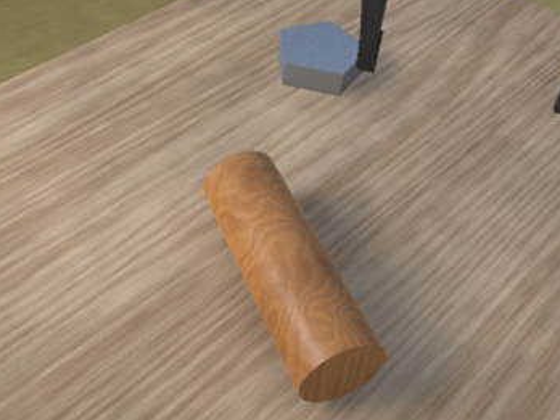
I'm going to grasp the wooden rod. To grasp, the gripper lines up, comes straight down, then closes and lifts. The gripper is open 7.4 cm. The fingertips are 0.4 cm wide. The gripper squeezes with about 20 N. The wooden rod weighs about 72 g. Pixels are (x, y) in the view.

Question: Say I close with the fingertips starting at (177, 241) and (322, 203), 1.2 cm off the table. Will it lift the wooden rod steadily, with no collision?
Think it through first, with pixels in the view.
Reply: Way in: clear.
The fingers overlap it by 2.5 cm from their tips.
Width at the pads: 3.6 cm
Once gripped, the pads press on it head-on.
Weight: about 72 g
Center of mass: (285, 265), 3.3 cm horizontally from the middle of where it's gripped
The pads can hold that.
Answer: Yes
